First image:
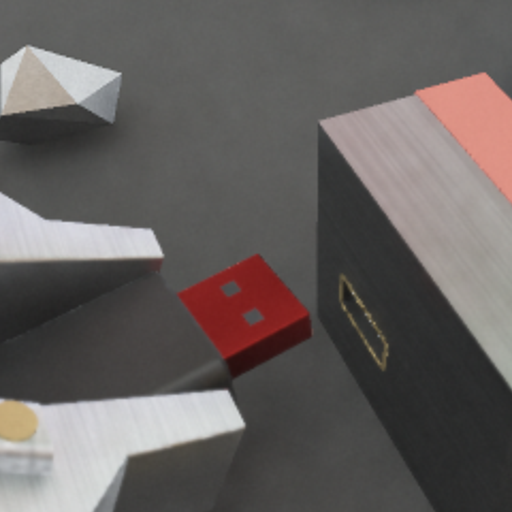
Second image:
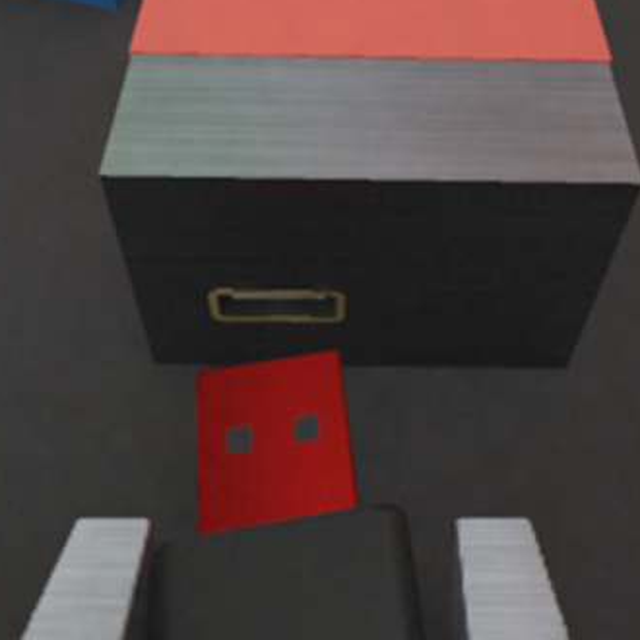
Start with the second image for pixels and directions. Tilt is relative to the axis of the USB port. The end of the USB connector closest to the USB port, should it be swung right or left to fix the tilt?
It should be swung right.
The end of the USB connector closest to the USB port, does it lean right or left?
It leans left.
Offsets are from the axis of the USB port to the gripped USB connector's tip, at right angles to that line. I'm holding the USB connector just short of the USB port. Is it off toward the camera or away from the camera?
It's off toward the camera.
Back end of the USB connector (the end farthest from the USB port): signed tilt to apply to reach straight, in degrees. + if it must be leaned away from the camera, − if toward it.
-4°
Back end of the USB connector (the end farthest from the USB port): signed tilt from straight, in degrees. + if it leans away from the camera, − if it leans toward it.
4°
